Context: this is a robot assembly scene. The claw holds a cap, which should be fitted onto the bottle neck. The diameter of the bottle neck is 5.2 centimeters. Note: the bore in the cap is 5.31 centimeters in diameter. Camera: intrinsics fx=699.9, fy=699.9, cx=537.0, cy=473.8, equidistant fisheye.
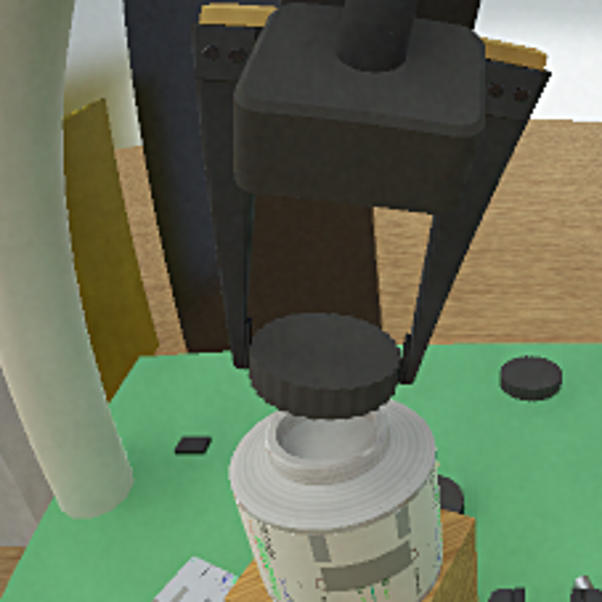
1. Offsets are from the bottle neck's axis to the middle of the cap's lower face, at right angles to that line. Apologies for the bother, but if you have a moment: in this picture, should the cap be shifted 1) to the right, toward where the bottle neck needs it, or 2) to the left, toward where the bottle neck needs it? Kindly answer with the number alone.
2

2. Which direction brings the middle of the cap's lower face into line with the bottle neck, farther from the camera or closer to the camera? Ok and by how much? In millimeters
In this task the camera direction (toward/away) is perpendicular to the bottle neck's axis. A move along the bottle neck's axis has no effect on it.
6.7 mm farther

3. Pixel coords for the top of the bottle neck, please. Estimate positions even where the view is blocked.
(325, 426)

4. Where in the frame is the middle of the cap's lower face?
(323, 376)

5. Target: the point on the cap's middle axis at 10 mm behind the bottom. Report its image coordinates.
(325, 353)

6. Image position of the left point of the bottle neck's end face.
(267, 437)

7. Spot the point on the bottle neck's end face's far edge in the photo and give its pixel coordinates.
(320, 393)

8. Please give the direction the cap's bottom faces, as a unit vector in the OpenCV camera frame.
[-0.25, 0.76, 0.59]

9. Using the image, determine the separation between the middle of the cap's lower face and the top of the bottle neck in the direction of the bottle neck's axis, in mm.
28.1

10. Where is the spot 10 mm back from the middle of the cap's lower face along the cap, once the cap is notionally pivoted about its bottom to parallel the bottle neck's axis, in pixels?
(319, 354)

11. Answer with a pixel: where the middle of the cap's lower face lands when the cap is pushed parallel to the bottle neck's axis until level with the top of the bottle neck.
(332, 435)
